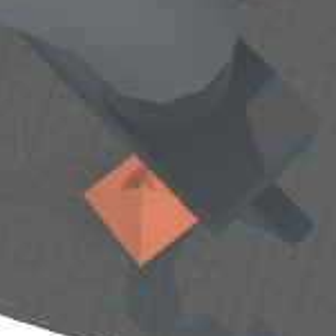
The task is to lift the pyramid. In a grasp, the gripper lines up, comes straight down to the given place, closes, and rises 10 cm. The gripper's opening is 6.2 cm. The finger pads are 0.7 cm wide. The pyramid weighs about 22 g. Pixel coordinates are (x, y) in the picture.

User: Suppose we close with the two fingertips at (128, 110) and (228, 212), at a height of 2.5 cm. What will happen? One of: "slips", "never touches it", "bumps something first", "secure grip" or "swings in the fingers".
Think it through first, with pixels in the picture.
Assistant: Way in: clear.
Between the pads: nothing. They close 0.7 cm to the side of it.
Answer: never touches it
